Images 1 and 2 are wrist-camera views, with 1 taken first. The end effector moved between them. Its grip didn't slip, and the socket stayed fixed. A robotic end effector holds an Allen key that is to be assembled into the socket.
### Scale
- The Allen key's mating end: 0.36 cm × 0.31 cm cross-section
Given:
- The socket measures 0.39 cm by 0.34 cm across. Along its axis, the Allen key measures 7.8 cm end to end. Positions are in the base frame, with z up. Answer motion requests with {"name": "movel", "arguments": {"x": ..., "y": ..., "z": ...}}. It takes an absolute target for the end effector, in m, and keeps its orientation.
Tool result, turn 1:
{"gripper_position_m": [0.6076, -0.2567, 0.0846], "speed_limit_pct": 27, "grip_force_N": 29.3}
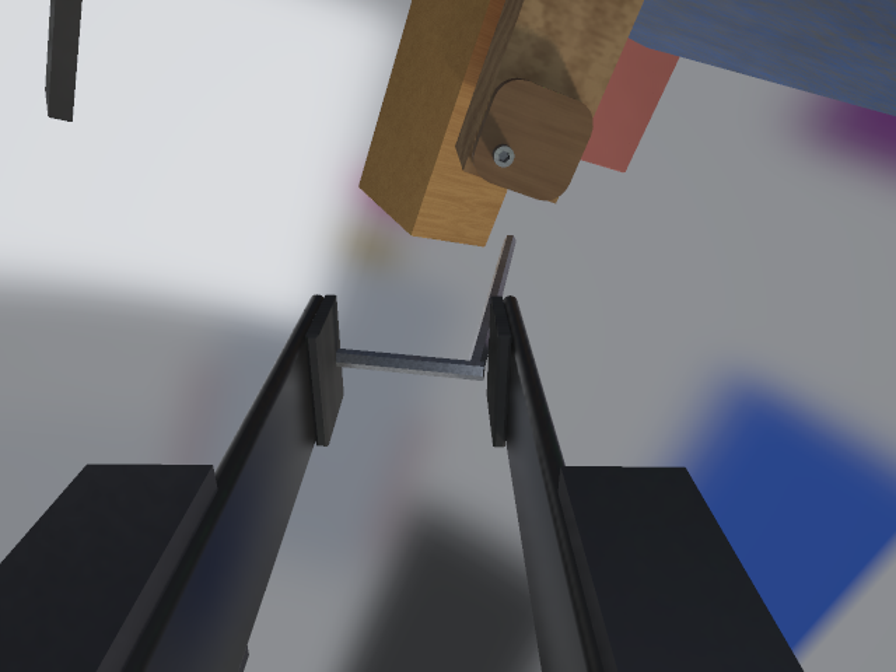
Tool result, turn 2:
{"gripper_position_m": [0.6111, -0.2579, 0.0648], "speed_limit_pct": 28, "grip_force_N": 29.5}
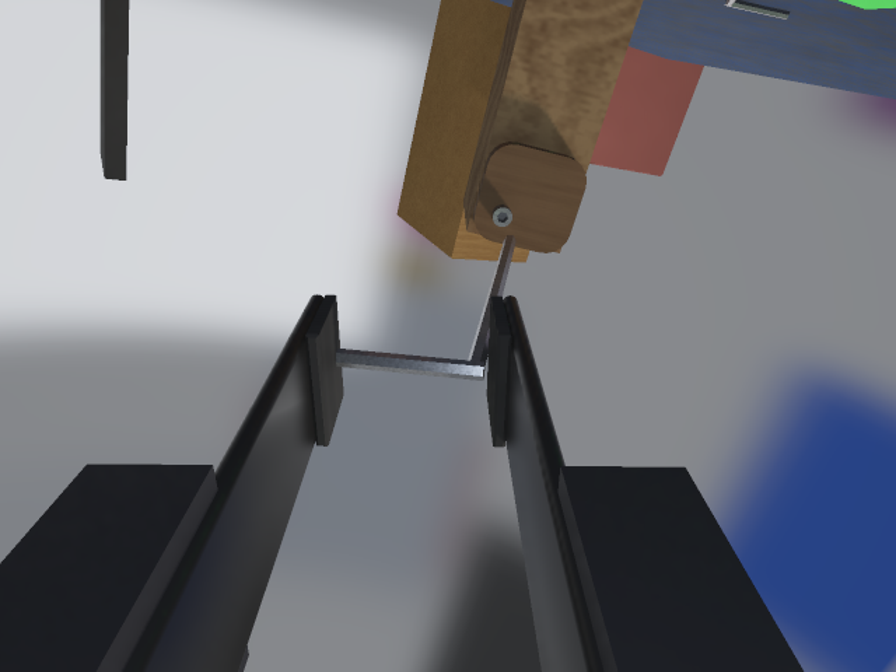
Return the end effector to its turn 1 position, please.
{"name": "movel", "arguments": {"x": 0.6076, "y": -0.2567, "z": 0.0846}}
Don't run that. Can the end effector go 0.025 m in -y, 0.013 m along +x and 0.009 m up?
{"name": "movel", "arguments": {"x": 0.6241, "y": -0.2829, "z": 0.0738}}
